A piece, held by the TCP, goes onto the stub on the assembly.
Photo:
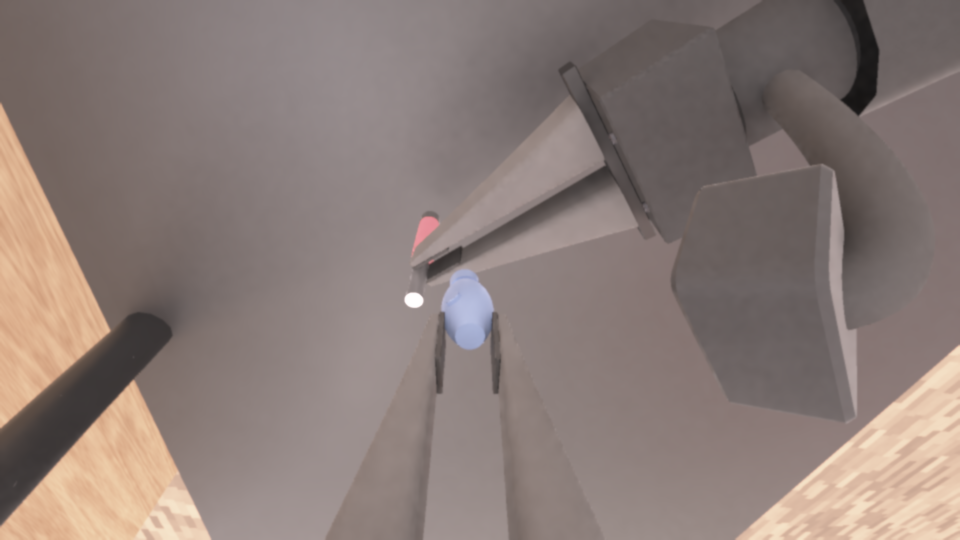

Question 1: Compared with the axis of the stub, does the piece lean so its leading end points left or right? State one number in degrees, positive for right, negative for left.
-1

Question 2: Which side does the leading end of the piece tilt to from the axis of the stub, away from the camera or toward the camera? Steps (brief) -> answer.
Leading end at (464, 282)
50 mm back along its center line: (470, 336)
If it were straight, that would be at (462, 362)
The difference has a component of 24.2 px toward the camera
At about 2.09 px/mm, that's 24.2 / 2.09 = 11.6 mm
Its tail end leans asin(11.6 / 50) = 13° that way, so its leading end points away from the camera
Answer: Away

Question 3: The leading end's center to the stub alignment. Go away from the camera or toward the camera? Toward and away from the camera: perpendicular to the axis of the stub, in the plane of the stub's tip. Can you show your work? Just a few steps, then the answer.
Leading end at (464, 282), stub at (413, 300)
Gap along the axis ≈ 1.9 mm
Pushed straight on, it lands at (464, 280)
Its miss has a component of 25.4 px toward the camera
Scale that way ≈ 1.69 px/mm
Offset = 25.4 / 1.69 = 15.0 mm
Answer: Away

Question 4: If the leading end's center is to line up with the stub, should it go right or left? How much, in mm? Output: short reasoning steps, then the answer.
Leading end at (464, 282), stub at (413, 300)
Gap along the axis ≈ 1.9 mm
Pushed straight on, it lands at (464, 280)
Its miss has a component of 47.7 px right
Scale that way ≈ 2.1 px/mm
Offset = 47.7 / 2.1 = 22.7 mm
Answer: Left, 22.7 mm
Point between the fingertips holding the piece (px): (468, 328)
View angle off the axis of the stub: 38°
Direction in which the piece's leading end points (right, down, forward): [-0.08, -0.34, 0.94]
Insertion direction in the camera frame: [-0.02, -0.54, 0.84]
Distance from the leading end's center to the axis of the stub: 27.2 mm
